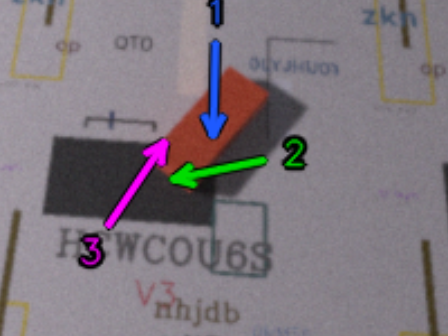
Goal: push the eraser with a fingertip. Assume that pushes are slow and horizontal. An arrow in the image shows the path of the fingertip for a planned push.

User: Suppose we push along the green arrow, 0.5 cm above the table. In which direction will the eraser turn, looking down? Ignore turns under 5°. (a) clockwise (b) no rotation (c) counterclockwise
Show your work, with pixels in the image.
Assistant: The push goes from [263, 160] to [174, 179].
In the image, it goes mostly left.
The center of mass is at [210, 127].
The push's line passes below the center of mass.
Pushing left, below the center of mass, turns it clockwise.
Answer: a
